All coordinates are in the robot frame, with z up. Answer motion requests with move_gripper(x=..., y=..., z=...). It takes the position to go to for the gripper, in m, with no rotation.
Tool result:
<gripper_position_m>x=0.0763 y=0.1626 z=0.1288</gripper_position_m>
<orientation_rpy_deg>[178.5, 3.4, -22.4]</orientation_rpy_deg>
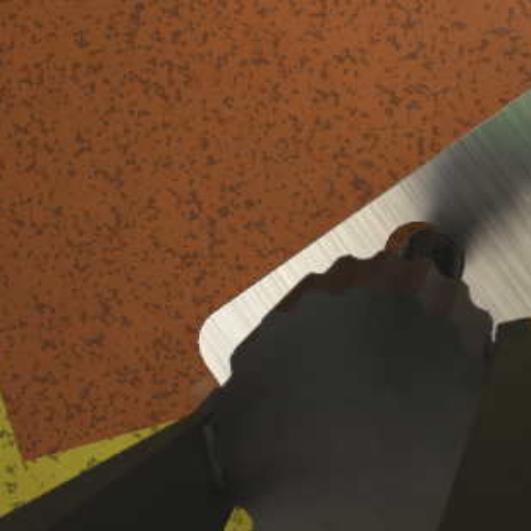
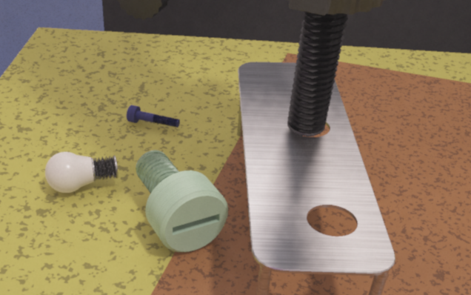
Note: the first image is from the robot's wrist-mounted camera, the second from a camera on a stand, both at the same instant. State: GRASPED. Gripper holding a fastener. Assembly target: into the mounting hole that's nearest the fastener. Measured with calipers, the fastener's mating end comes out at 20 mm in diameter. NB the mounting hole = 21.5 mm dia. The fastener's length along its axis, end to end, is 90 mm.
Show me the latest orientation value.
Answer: [178.5, 3.4, -22.4]
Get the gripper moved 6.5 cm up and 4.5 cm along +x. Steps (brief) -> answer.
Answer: Now at x=0.0763 y=0.1626 z=0.1288
Move by x=0.0450 y=0.0000 z=0.0650
x: 0.0763 + 0.0450 = 0.1213
y: 0.1626 + 0.0000 = 0.1626
z: 0.1288 + 0.0650 = 0.1938
Answer: move_gripper(x=0.1213, y=0.1626, z=0.1938)
